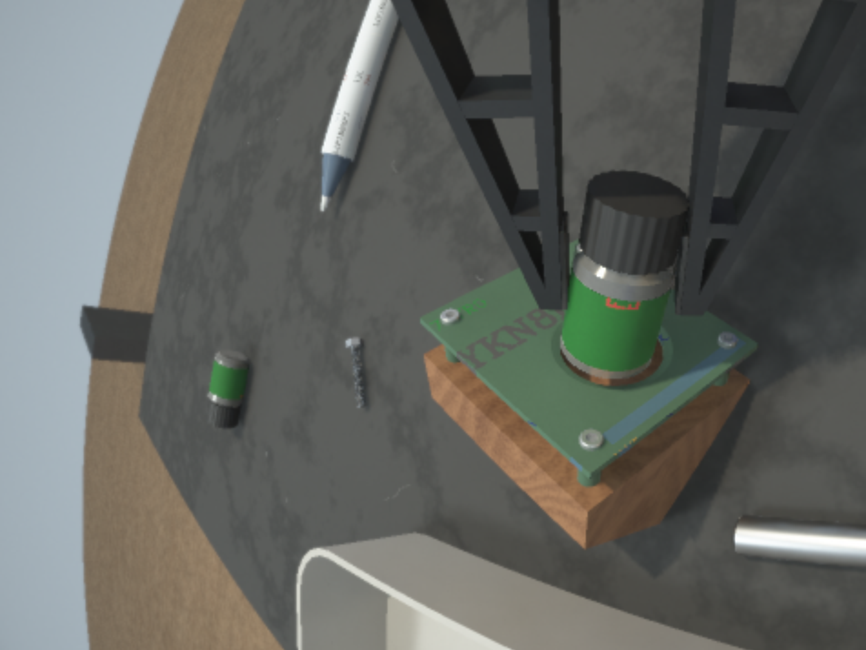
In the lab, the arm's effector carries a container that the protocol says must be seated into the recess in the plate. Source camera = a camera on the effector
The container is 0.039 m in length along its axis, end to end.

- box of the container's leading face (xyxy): [569, 330, 641, 379]

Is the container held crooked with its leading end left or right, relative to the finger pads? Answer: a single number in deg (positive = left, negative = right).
8.0
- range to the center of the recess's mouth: 14.4 cm

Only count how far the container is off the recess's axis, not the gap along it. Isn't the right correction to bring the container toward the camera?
No

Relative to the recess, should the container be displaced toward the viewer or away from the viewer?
Away from the viewer

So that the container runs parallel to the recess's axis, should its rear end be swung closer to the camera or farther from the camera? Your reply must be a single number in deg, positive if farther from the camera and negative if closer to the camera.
-3.2

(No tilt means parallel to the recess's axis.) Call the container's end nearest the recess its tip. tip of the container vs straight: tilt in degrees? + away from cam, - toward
-3.2°
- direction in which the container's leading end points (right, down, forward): [-0.14, 0.76, 0.63]
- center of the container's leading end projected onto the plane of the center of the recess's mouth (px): (604, 362)
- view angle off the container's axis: 49.9 degrees

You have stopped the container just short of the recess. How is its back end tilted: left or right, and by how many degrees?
Right, 5.7°

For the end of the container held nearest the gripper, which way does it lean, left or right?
right
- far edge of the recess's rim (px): (614, 311)
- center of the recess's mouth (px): (612, 344)
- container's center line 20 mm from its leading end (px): (621, 278)
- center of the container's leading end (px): (605, 353)
